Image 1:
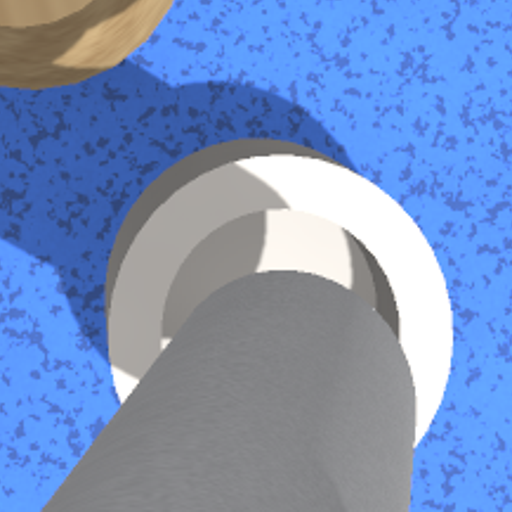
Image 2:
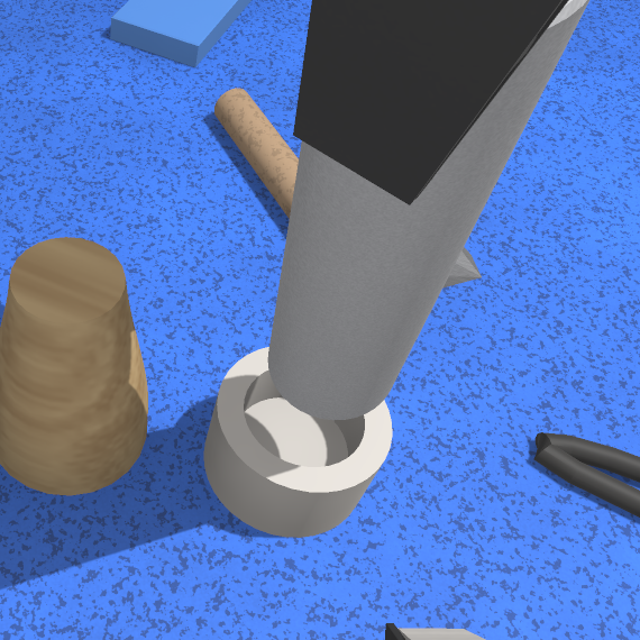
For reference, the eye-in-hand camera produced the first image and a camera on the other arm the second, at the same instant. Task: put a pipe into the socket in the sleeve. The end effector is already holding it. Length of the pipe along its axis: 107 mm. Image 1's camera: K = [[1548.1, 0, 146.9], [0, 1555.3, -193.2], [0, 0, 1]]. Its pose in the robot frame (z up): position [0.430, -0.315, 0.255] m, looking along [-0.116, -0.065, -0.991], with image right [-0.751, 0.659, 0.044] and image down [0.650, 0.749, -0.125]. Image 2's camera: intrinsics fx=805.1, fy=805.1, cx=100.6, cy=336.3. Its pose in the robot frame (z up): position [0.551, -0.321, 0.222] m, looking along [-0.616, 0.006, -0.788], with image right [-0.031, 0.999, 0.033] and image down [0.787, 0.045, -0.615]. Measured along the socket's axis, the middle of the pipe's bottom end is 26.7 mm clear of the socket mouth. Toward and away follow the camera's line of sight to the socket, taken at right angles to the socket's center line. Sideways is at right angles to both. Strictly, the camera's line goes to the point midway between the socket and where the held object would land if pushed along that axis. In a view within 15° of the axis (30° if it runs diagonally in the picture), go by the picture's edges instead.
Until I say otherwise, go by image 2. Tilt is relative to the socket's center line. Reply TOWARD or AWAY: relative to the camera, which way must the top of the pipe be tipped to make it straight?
AWAY
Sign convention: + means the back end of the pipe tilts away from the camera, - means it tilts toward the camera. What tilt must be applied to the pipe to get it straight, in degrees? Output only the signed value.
+13
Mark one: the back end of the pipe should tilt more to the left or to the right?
right
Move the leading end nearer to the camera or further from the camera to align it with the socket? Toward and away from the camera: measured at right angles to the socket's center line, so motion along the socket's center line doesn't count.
further
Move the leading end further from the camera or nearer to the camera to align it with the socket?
further
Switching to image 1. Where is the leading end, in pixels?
(288, 400)
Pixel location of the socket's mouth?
(281, 332)
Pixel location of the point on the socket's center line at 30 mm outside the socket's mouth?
(316, 390)
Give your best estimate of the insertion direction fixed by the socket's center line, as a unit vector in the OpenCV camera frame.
[-0.04, 0.13, 0.99]
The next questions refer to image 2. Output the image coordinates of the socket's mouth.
(304, 413)
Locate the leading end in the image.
(331, 362)
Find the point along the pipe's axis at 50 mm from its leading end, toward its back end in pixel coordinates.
(371, 237)
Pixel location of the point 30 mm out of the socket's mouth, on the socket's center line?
(334, 341)
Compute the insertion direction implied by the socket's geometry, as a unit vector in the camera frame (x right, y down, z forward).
[-0.03, 0.62, 0.79]
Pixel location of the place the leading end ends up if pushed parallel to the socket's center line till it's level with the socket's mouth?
(303, 424)
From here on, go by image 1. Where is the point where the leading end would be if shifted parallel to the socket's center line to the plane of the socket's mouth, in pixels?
(260, 347)
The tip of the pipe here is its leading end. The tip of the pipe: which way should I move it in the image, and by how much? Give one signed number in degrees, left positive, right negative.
14°
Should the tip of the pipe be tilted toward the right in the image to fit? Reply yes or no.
no
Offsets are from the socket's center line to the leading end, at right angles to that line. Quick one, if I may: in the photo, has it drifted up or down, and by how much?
Down, 1.8 mm
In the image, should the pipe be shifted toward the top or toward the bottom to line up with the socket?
Toward the top
